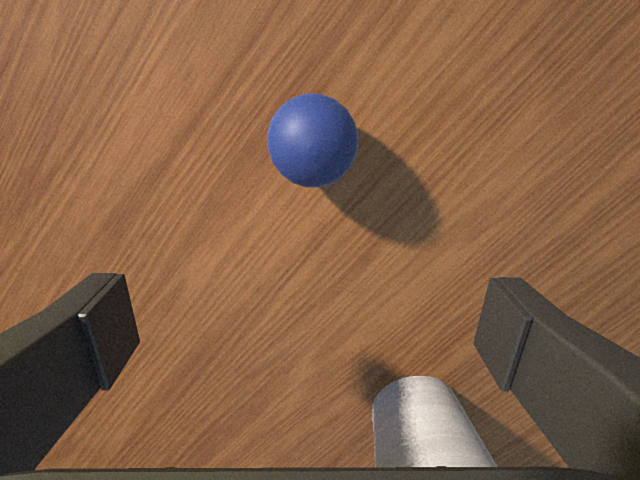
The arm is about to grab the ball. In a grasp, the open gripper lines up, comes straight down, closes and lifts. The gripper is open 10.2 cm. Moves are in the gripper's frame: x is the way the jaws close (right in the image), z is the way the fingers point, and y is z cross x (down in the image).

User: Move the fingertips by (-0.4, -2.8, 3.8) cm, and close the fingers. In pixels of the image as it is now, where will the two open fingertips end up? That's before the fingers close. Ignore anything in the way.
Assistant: (156, 179) and (442, 184)

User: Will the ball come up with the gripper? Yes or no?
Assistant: Yes

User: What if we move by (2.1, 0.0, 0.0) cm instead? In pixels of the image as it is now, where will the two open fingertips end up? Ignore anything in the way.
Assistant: (207, 309) and (550, 312)
